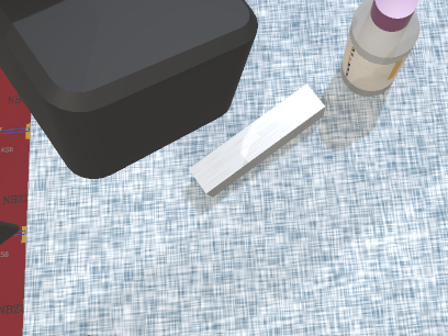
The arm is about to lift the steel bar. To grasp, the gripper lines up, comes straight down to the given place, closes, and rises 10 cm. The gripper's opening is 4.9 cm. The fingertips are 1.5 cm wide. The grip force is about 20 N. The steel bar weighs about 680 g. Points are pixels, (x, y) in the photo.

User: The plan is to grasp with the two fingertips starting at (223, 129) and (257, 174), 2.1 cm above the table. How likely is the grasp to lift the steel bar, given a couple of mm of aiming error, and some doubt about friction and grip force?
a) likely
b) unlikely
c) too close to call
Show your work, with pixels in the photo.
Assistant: Way in: clear.
The fingers overlap it by 0.8 cm from their tips.
Width at the pads: 2.4 cm
Once gripped, the pads press on it head-on.
Weight: about 680 g
Center of mass: (259, 141), 1.8 cm horizontally from the middle of where it's gripped
The pads can hold that.
Answer: a
